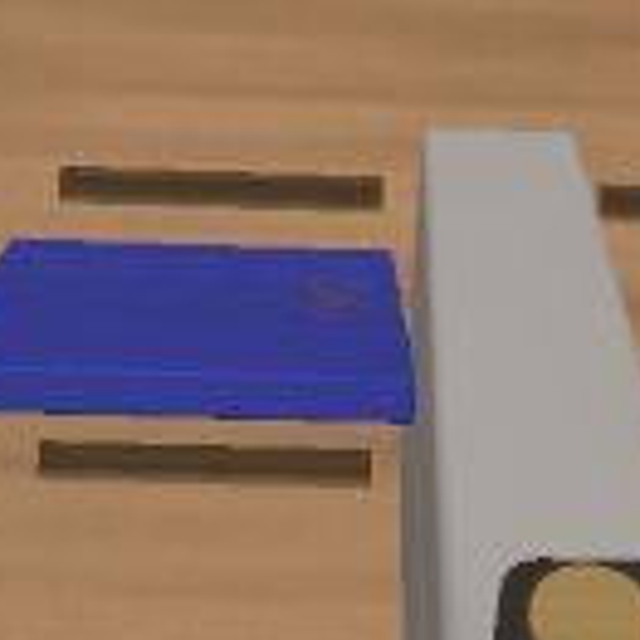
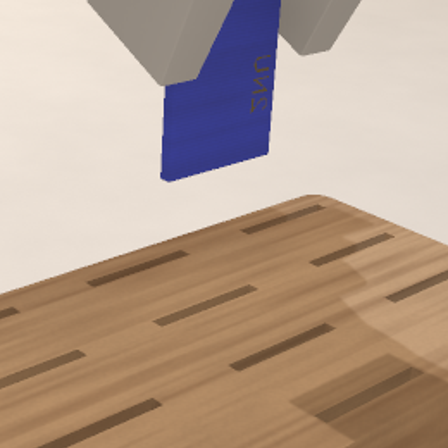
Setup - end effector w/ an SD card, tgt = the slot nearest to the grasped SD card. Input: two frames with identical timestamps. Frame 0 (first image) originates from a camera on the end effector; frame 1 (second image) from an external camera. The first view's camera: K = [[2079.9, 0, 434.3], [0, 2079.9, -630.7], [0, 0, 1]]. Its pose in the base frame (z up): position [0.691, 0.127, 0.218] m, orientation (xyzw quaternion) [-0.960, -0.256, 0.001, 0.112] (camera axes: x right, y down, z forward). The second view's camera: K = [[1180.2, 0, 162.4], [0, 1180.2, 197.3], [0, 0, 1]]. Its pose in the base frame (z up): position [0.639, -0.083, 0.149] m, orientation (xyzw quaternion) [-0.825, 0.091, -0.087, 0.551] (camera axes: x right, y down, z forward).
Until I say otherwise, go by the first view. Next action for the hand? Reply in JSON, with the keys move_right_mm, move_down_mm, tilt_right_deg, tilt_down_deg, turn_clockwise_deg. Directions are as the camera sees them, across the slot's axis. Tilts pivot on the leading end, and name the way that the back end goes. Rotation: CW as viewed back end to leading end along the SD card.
{"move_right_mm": 0.0, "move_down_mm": 0.0, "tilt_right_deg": 0, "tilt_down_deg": 0, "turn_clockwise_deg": 0}
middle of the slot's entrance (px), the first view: (221, 189)
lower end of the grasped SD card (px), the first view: (202, 261)
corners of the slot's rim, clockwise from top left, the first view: (60, 165), (383, 176), (382, 213), (57, 202)
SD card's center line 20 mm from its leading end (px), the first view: (182, 336)
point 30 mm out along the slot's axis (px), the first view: (199, 271)
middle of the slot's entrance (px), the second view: (207, 304)
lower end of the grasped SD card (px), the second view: (216, 166)
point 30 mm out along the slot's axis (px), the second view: (217, 150)
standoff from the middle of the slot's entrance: 27 mm
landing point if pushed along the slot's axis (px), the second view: (207, 304)
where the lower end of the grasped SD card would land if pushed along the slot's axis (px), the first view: (221, 189)
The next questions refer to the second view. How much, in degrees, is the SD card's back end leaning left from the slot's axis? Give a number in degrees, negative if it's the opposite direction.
0.0
